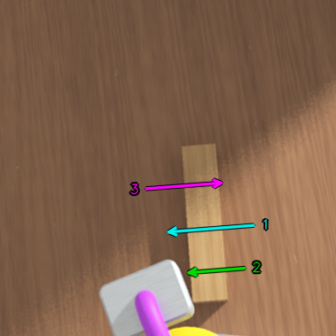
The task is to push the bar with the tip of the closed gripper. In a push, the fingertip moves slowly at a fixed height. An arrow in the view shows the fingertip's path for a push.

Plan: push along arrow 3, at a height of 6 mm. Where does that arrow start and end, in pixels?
From [146, 188] to [221, 182]

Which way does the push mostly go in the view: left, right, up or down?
right

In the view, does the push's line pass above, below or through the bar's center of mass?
Above it

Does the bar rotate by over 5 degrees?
Yes.
